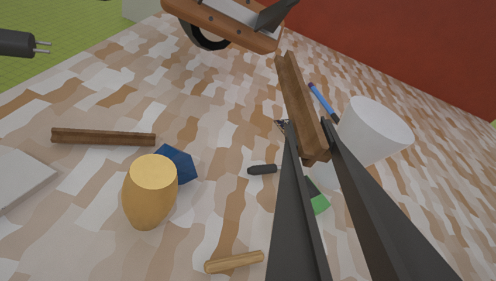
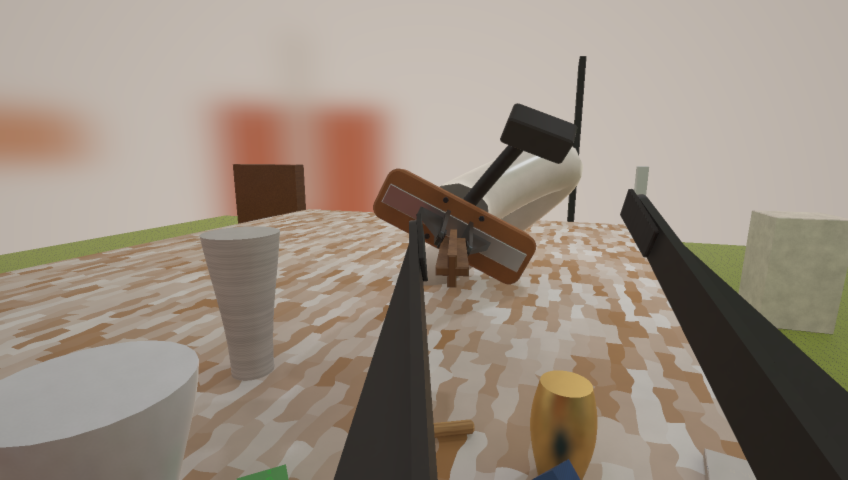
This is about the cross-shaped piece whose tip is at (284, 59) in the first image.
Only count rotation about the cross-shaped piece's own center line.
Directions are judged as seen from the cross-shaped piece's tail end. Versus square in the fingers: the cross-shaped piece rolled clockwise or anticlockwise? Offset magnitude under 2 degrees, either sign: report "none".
Clockwise
